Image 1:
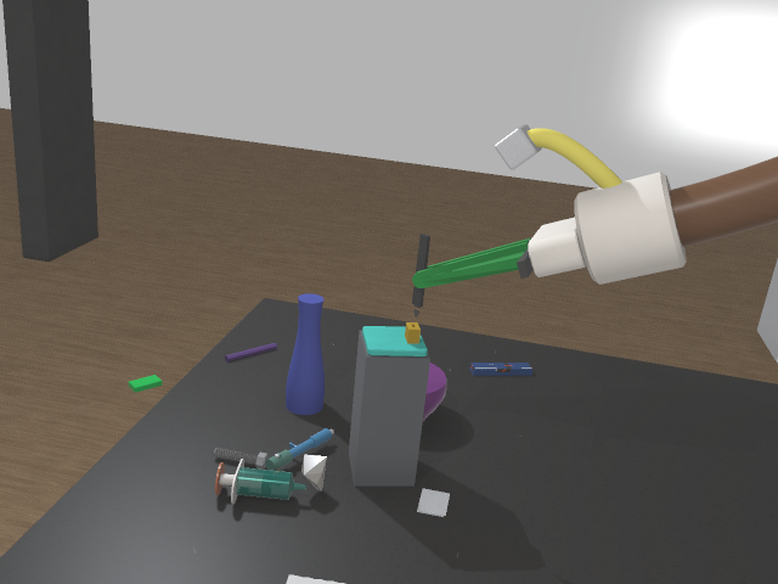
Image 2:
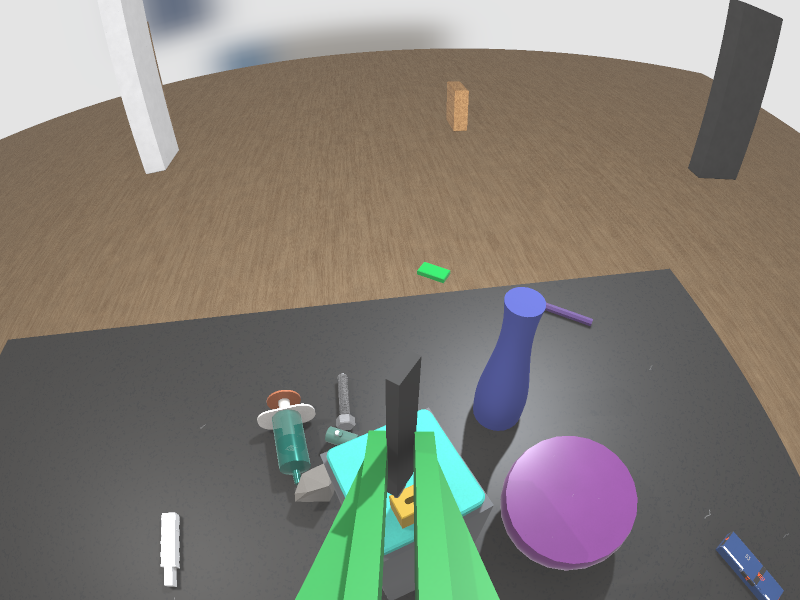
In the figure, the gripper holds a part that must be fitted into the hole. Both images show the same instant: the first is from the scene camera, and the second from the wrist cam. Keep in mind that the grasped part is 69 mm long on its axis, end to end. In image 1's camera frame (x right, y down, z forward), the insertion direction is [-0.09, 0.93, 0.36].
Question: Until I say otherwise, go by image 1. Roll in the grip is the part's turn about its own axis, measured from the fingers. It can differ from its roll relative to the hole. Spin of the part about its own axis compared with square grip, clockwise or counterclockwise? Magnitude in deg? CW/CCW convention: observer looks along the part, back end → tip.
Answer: clockwise, 30.4°
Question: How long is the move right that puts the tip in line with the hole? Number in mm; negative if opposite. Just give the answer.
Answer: -1.1
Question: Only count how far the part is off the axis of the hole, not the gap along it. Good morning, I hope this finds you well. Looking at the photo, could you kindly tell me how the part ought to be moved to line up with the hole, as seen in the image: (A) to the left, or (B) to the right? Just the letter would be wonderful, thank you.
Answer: A
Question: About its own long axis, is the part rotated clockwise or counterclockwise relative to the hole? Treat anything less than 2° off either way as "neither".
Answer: counterclockwise
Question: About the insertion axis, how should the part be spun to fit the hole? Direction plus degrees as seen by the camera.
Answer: CW 31.8°
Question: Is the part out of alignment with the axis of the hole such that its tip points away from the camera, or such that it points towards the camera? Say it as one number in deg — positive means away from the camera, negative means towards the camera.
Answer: -2.2
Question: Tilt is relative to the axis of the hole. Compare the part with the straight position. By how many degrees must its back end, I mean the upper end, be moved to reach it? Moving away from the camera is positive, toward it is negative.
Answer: -2.2°
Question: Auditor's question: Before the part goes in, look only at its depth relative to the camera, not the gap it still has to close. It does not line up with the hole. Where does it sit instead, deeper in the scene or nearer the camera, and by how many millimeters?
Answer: Nearer the camera, 5.1 mm
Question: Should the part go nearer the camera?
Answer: No
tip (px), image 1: [415, 316]
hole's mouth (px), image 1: [413, 325]
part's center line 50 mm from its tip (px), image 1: [422, 258]
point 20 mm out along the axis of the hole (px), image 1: [416, 303]
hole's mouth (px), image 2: [414, 498]
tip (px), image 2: [399, 494]
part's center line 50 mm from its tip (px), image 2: [402, 417]
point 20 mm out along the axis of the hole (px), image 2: [414, 477]
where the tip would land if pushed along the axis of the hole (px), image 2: [400, 504]
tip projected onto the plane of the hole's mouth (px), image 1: [414, 328]
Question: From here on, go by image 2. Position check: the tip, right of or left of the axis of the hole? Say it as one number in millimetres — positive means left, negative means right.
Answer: +4.7
